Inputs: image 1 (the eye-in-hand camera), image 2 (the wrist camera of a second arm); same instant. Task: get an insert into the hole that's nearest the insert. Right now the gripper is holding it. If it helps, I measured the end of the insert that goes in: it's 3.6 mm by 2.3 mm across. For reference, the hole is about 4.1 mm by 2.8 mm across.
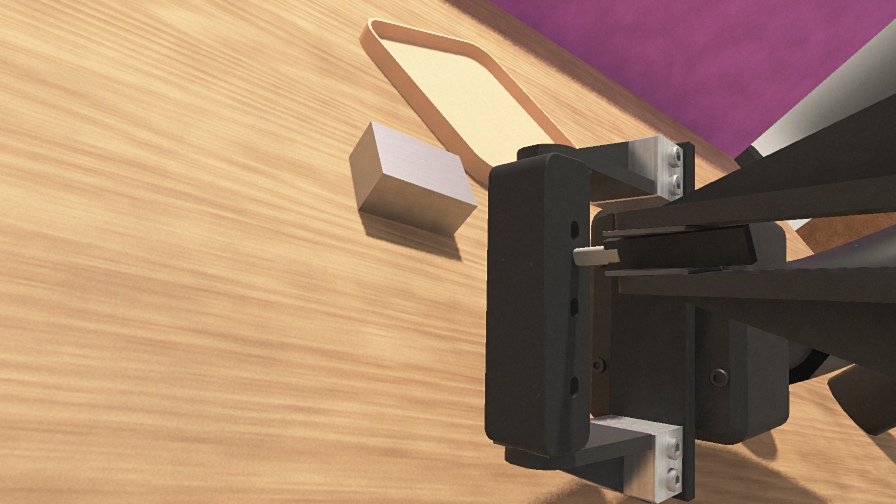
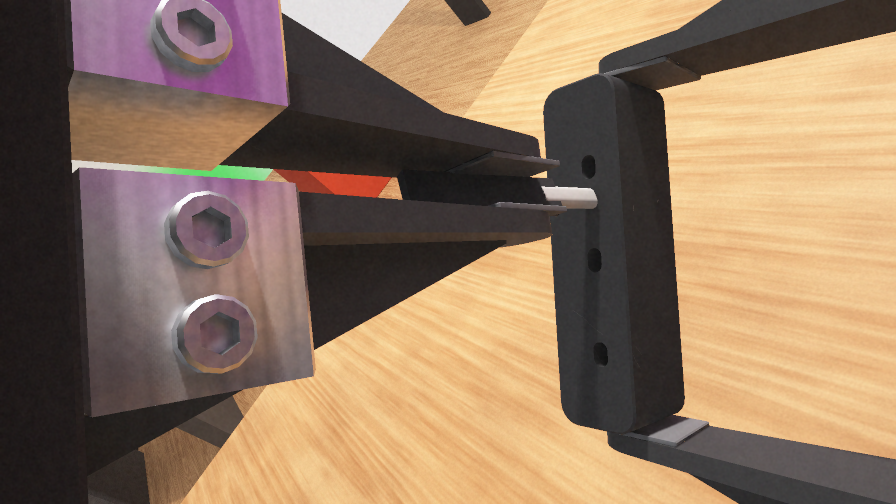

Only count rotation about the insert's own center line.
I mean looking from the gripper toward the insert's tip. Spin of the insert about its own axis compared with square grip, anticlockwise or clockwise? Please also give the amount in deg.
17° anticlockwise

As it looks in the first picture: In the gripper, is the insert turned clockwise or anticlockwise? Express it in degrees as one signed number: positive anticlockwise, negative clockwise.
17

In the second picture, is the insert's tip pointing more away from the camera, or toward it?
away
